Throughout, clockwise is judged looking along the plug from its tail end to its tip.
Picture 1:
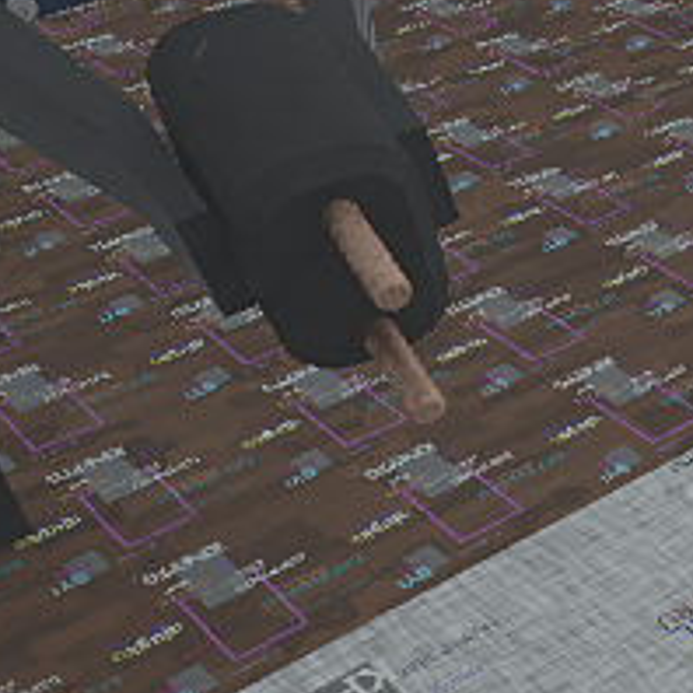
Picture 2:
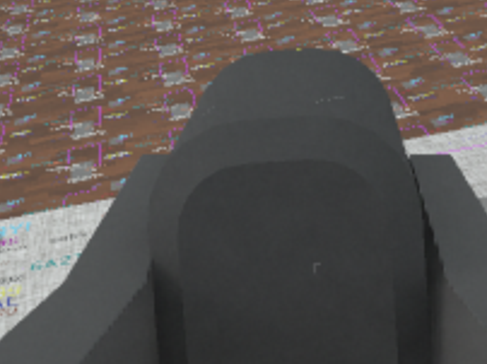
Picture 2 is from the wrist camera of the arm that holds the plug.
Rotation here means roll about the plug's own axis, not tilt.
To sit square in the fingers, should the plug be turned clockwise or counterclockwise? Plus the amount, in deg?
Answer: clockwise, 4°
